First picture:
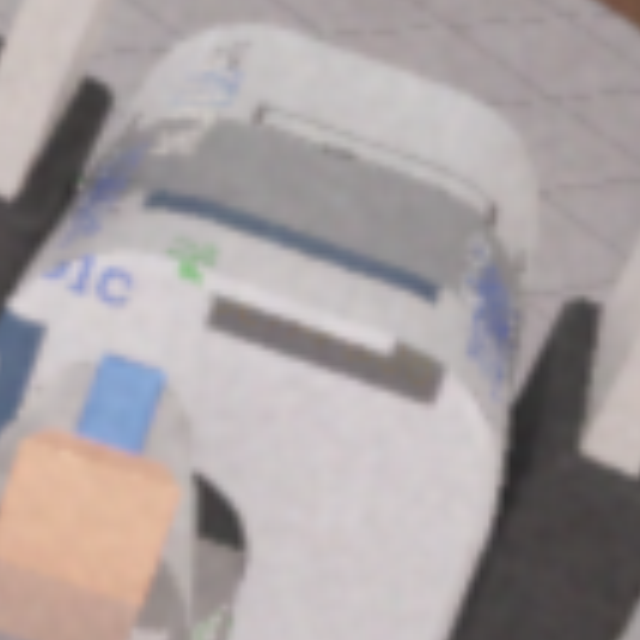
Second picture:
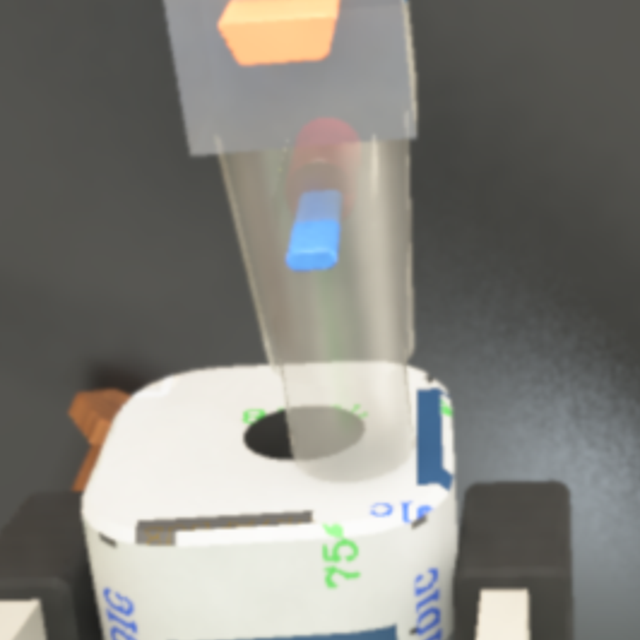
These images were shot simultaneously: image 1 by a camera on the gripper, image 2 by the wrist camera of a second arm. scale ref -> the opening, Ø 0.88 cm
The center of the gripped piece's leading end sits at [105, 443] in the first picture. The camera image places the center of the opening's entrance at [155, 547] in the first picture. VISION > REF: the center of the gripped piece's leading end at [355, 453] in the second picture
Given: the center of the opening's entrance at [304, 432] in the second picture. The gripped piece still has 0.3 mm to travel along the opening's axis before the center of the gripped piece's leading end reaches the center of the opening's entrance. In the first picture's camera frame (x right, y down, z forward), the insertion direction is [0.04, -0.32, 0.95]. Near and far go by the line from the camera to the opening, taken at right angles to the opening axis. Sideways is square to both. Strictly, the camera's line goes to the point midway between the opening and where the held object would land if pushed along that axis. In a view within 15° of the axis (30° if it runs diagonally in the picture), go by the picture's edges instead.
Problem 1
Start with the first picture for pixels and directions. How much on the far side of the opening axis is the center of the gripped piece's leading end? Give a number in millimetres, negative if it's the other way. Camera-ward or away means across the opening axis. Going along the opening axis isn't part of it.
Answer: -4

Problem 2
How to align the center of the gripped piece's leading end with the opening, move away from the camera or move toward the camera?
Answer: Away

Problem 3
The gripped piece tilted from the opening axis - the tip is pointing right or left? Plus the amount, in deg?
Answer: 2° left

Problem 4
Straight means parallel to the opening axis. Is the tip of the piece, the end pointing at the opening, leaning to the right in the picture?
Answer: No

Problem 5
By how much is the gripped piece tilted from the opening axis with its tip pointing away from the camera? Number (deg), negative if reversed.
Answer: 1

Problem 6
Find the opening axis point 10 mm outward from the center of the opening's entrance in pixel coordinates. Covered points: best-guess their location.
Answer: [124, 625]

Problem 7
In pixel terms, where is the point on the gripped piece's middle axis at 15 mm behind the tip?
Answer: [68, 556]

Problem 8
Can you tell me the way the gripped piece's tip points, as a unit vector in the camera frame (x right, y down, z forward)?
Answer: [-0.01, -0.32, 0.95]

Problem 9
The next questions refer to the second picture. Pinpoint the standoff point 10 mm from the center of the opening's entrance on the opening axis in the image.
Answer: [291, 304]

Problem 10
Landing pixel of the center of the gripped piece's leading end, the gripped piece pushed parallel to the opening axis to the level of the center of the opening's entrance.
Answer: [355, 457]

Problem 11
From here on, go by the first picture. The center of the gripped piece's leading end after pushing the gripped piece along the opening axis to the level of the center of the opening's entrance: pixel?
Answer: [106, 440]
